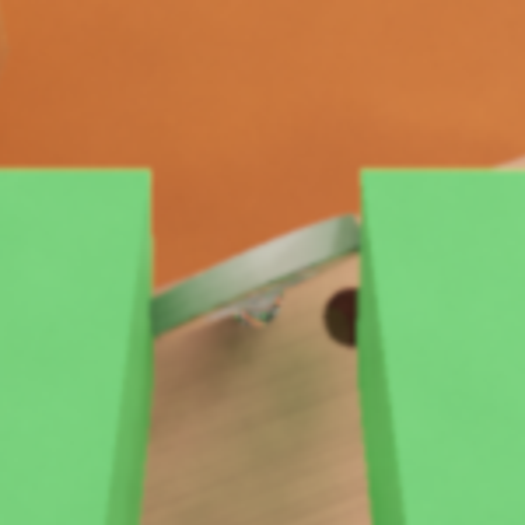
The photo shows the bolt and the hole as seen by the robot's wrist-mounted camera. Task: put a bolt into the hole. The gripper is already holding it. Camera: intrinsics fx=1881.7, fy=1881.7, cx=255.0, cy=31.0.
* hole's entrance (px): [353, 317]
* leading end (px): [255, 301]
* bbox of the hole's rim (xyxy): [322, 286, 383, 348]
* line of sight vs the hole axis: 11 deg
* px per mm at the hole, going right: 10.0
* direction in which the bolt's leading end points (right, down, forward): [0.00, 0.20, 0.98]
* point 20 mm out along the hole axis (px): [391, 296]

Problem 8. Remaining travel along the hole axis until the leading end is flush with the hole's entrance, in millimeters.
Can't tell exactly from nearly end-on: roughly 0 to 12 mm. A side view would help.
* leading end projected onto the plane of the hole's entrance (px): [255, 301]
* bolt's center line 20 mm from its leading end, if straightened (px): [283, 278]

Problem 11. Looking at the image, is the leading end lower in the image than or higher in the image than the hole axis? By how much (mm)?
higher, 1 mm

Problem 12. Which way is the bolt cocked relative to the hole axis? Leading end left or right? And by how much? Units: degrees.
right, 7 deg

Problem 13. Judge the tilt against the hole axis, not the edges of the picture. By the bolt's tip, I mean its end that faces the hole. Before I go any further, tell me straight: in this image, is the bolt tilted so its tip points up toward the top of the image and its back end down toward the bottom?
Yes

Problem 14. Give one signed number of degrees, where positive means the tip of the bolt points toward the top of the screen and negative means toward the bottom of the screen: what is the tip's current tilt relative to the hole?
2
